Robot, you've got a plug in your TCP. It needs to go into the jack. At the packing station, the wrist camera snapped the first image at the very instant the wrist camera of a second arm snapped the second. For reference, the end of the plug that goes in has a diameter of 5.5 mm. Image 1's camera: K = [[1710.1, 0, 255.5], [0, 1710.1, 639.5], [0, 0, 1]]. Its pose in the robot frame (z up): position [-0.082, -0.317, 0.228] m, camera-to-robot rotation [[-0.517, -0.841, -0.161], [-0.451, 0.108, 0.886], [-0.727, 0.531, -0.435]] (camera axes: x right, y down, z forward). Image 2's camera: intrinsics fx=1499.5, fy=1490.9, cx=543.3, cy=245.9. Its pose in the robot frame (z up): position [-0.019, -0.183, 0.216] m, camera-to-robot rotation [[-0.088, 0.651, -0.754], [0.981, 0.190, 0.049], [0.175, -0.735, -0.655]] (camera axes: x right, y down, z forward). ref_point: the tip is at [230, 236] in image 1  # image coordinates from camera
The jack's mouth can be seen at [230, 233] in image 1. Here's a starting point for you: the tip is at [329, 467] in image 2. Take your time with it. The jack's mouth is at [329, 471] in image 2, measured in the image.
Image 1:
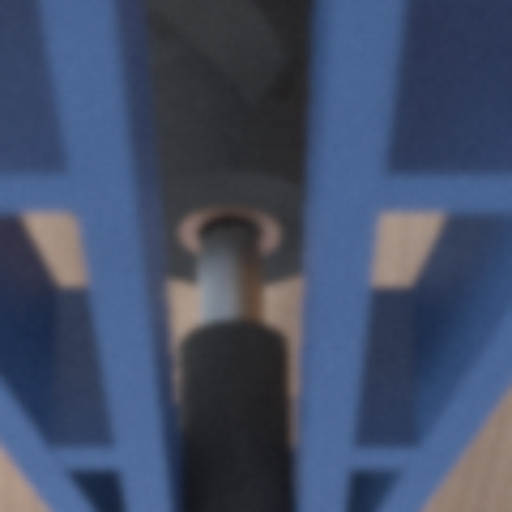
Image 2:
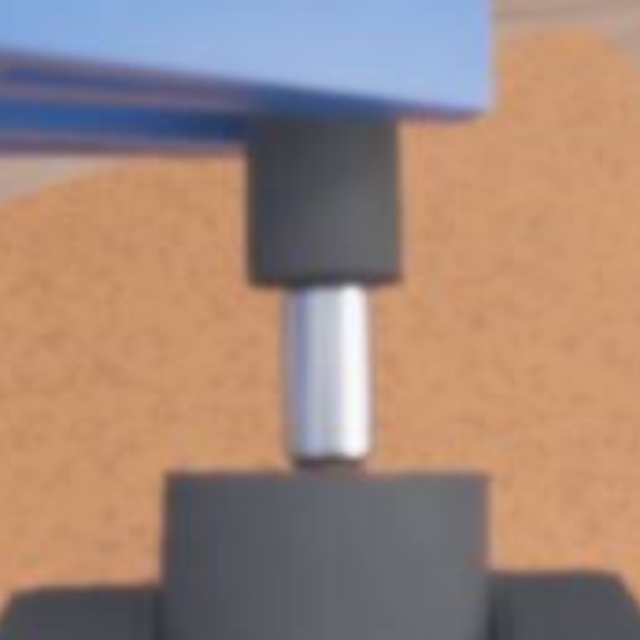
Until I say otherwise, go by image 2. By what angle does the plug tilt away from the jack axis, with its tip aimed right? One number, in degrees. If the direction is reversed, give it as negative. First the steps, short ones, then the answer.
Tip at [329, 467]
20 mm back along its center line: [322, 136]
If it were straight, that would be at [337, 135]
The difference has a component of 15.0 px left
At about 16.69 px/mm, that's 15.0 / 16.69 = 0.9 mm
Its rear end leans asin(0.9 / 20) = 3° that way, so its tip points right
Answer: 3

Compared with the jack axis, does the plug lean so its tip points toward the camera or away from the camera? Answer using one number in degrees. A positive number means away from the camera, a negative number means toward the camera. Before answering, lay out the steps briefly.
If it were straight, the plug would be seen about 89° from end-on
It's seen about 90° from end-on
Its rear end leans 90 - 89 = 1° away from the camera, so its tip points toward the camera
Answer: -1

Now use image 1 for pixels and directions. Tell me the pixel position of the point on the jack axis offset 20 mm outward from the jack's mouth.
[229, 444]

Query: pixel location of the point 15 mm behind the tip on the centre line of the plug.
[234, 389]

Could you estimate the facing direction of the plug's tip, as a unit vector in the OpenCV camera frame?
[-0.03, -0.94, 0.35]

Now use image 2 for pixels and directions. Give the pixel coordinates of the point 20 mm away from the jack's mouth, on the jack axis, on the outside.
[337, 139]

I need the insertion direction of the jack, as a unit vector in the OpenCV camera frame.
[-0.01, 0.99, -0.14]

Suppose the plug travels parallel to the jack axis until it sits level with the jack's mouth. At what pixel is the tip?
[328, 471]

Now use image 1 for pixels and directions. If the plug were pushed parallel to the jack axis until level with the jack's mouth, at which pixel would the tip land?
[230, 233]

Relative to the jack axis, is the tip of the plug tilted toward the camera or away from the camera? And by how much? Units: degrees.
2° away

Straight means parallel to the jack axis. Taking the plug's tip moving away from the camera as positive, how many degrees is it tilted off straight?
2°
